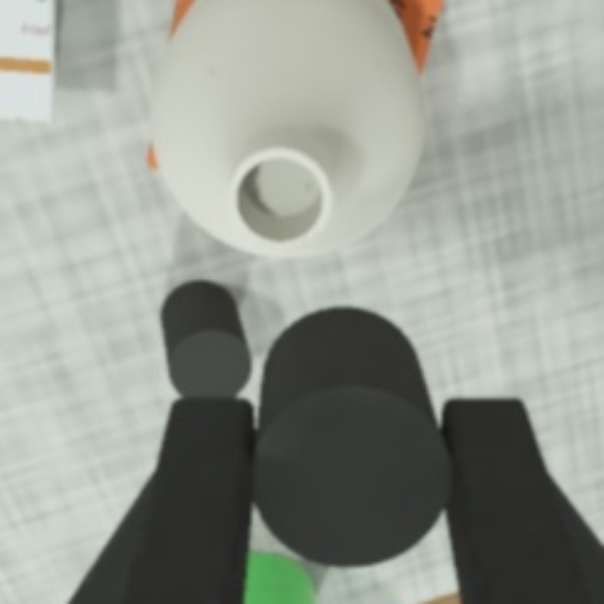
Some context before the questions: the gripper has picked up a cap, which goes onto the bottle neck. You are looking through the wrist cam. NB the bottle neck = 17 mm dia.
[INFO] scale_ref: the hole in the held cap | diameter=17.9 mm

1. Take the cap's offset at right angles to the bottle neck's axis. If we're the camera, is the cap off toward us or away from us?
away from us

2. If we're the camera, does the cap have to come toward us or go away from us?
toward us

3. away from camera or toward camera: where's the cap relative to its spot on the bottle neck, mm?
away from camera, 8 mm

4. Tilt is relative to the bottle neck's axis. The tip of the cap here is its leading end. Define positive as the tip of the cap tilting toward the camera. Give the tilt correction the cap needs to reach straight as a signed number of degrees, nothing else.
8

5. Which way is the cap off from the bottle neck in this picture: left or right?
right
